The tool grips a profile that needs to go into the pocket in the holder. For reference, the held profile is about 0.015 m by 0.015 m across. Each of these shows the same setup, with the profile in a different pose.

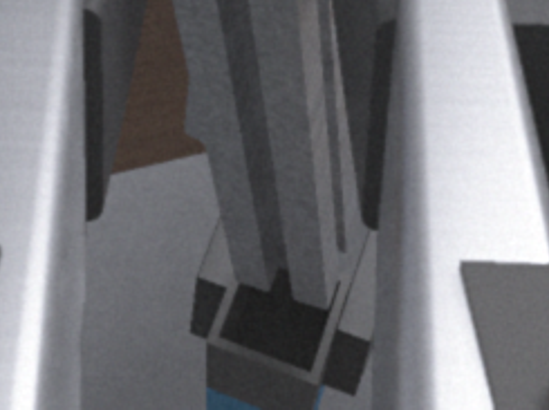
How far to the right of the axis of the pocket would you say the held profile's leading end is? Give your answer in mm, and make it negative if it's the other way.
1
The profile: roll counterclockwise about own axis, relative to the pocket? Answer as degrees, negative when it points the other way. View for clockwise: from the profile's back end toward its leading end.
0
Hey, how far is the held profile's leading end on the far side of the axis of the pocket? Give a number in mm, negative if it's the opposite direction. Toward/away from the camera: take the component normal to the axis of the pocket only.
6
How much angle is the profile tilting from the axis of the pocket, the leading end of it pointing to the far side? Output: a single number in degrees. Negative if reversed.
-2
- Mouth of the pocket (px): (280, 308)

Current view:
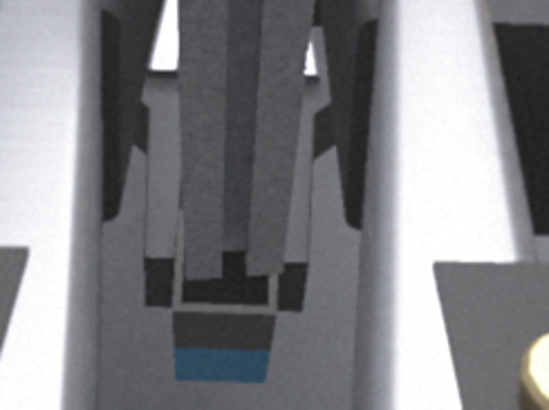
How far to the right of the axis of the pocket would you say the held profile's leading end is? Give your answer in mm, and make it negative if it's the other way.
0
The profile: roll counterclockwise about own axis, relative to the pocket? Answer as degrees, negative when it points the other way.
6
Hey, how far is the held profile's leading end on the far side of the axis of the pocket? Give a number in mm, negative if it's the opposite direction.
-5
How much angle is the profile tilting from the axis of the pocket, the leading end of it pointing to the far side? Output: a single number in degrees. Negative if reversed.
-3
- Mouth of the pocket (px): (226, 260)

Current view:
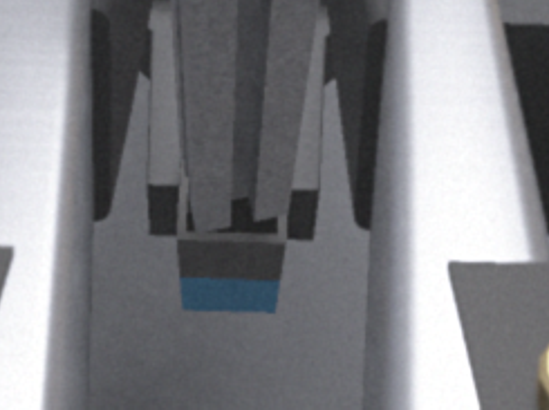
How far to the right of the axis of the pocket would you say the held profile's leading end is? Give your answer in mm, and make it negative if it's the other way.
0
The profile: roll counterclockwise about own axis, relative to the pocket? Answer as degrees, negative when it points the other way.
14
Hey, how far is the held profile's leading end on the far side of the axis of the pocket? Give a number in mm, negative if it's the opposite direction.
-2
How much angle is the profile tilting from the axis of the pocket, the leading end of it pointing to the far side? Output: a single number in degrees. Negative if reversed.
0
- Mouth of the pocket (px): (233, 187)

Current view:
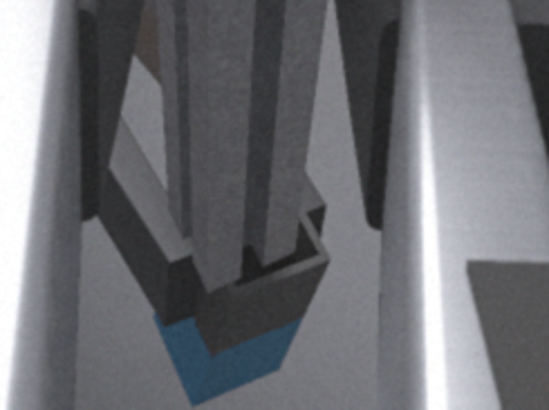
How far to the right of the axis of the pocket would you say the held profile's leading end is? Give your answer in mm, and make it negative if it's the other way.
-4
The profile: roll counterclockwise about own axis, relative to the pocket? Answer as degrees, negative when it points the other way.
0
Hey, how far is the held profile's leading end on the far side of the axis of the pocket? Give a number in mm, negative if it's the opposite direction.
-5
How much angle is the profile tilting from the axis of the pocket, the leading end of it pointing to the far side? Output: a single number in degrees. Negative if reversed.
7
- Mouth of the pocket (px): (257, 229)

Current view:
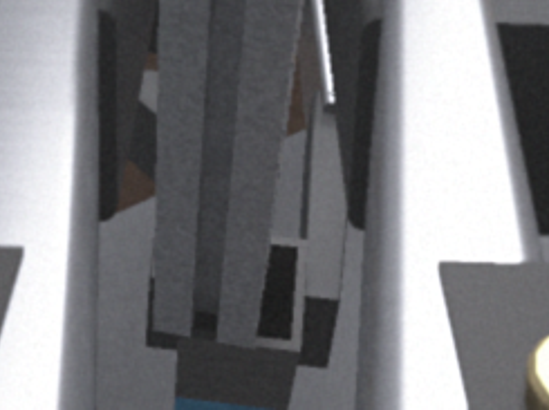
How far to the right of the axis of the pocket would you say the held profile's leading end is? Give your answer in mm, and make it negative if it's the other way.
-5
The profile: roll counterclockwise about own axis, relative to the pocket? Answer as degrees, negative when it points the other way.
-4
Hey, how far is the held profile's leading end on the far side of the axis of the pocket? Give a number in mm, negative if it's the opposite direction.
-2
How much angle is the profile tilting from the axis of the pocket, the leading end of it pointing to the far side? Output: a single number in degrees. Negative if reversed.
-2
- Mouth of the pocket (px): (245, 286)

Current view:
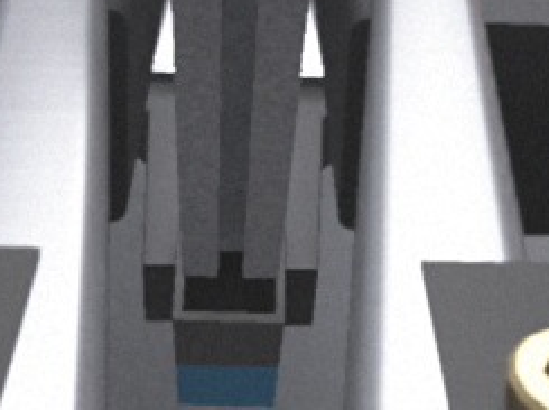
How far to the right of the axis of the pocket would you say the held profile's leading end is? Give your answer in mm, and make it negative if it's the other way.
0
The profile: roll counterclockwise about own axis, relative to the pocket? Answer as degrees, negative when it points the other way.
0
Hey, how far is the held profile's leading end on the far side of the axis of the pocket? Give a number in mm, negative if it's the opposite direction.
0
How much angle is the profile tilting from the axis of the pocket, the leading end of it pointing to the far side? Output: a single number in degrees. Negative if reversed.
0
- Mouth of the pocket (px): (230, 266)

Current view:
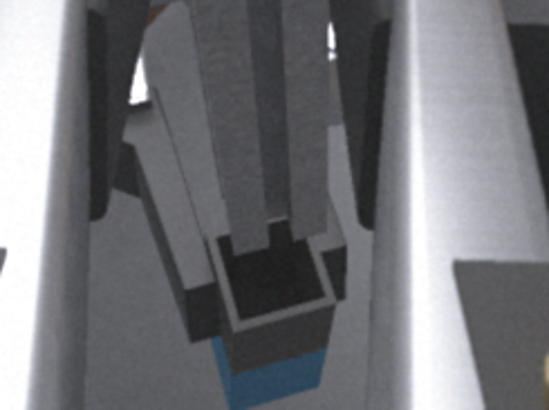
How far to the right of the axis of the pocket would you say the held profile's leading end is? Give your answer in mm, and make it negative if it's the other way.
-1
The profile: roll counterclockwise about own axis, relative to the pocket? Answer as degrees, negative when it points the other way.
-3
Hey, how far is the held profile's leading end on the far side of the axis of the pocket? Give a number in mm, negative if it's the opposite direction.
3
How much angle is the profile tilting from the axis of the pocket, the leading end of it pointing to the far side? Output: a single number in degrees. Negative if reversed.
4
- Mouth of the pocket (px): (270, 266)
